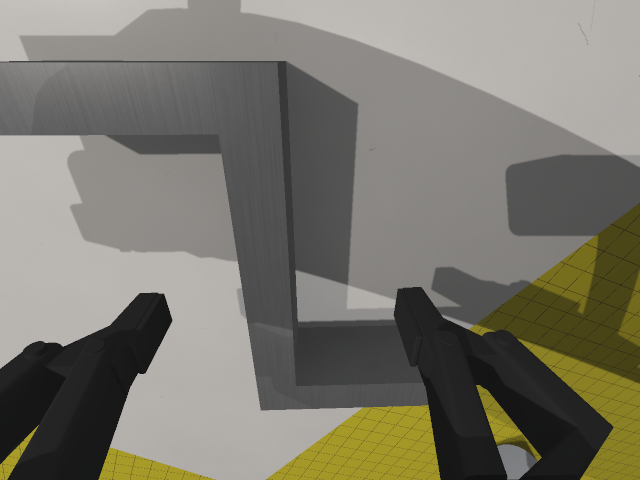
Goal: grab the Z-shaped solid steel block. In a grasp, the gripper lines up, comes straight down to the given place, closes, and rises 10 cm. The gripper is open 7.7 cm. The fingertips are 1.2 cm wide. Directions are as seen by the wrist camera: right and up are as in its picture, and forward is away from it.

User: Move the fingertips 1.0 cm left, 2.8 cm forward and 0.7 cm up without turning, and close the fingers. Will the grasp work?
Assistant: Yes

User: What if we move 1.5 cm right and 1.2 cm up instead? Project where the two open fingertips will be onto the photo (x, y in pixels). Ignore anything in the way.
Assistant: (212, 271) and (437, 267)

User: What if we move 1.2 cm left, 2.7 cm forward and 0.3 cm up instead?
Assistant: (172, 286) and (353, 282)

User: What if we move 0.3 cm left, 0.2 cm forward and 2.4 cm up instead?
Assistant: (161, 235) and (384, 232)

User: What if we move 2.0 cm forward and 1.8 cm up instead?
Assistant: (192, 250) and (383, 247)

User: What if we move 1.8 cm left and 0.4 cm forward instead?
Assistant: (123, 304) and (342, 299)

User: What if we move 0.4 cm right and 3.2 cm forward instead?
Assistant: (212, 291) and (387, 287)

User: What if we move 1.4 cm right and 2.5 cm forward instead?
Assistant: (231, 293) and (413, 290)
